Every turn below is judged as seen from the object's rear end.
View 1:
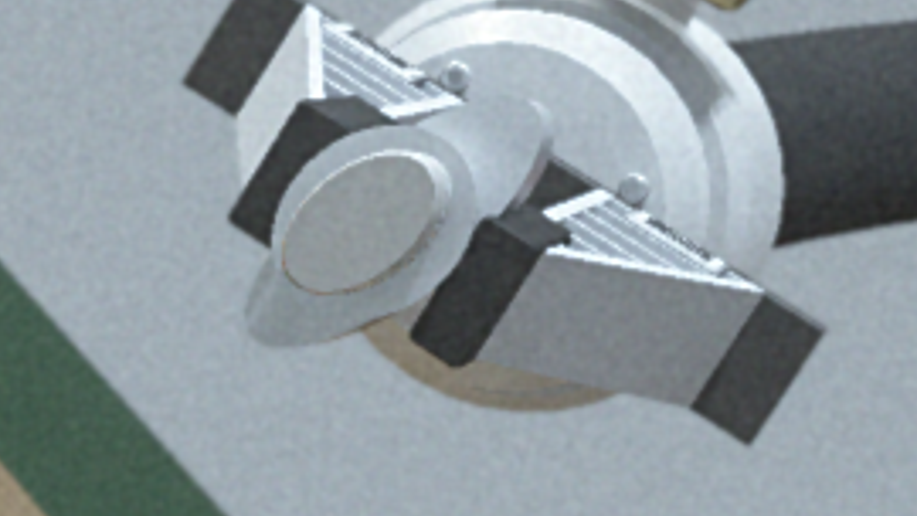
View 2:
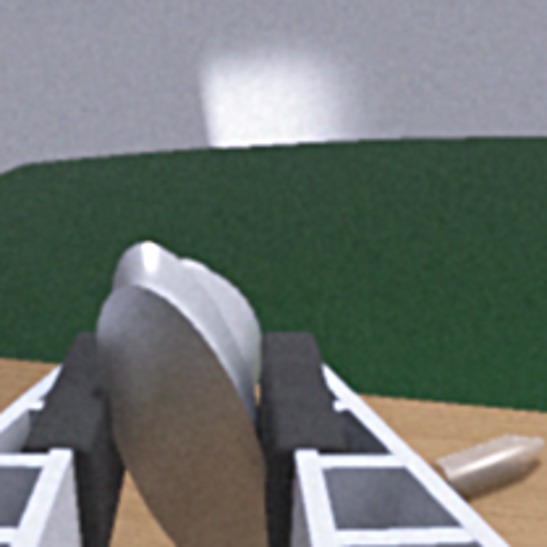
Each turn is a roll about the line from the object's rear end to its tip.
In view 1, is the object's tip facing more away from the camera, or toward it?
toward
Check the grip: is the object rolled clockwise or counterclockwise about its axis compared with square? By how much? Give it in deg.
18° counterclockwise
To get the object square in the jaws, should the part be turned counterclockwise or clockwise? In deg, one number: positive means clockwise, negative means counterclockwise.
18
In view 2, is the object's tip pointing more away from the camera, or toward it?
away
